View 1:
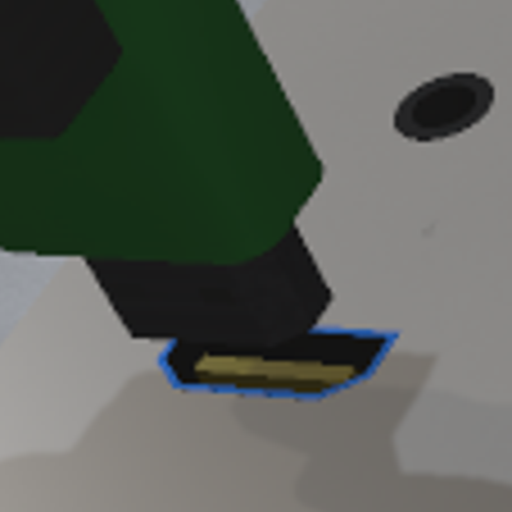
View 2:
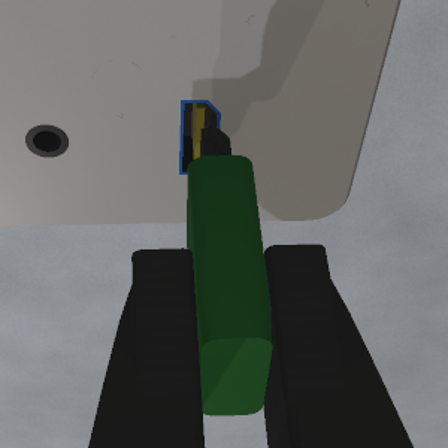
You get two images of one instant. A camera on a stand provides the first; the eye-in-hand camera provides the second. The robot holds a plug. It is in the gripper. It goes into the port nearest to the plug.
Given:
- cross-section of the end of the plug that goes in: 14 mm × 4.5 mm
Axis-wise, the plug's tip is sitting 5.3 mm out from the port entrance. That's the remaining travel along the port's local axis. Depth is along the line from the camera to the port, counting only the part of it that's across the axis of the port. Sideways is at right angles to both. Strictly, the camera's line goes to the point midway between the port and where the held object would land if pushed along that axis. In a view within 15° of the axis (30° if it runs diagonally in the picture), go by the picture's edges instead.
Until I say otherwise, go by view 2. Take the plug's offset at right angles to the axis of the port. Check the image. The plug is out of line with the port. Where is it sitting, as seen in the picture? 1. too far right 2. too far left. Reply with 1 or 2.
1

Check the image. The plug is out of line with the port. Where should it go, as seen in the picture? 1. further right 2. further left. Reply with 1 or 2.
2

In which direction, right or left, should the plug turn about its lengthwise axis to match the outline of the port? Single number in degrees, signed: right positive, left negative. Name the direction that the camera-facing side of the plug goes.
1

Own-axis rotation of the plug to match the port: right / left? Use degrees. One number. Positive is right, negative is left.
1
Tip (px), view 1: (220, 320)
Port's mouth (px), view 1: (269, 359)
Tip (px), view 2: (214, 161)
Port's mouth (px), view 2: (199, 138)
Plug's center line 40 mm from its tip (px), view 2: (233, 378)
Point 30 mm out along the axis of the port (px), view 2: (210, 286)
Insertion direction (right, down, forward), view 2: [-0.02, -0.81, 0.58]
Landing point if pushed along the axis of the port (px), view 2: (212, 138)
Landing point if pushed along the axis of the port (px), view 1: (255, 381)
